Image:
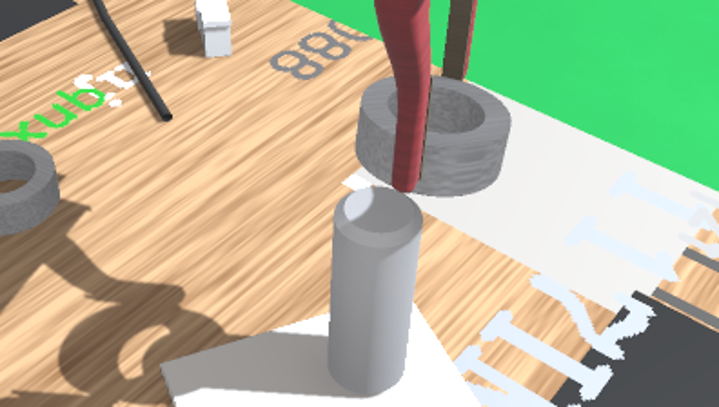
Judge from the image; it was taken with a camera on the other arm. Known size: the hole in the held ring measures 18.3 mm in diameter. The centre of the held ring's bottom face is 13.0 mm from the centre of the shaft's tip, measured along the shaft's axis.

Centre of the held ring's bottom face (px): (427, 156)
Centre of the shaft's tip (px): (378, 209)
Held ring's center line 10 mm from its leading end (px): (435, 110)
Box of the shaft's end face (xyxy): [344, 186, 413, 233]
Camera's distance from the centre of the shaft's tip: 19.4 cm
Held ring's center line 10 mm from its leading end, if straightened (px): (432, 114)
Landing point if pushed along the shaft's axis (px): (421, 207)

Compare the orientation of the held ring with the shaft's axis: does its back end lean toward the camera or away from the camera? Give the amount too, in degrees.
8.0 deg away

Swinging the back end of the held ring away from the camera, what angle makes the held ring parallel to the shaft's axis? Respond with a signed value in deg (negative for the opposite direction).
-8.0

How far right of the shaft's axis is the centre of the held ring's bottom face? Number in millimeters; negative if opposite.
8.4

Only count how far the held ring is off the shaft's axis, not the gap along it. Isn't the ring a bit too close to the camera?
No

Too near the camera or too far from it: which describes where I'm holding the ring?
Too far from it.

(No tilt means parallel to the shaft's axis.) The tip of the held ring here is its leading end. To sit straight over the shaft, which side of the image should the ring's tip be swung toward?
Right

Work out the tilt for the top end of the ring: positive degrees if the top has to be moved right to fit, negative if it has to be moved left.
-3.2°
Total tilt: 8.6 deg
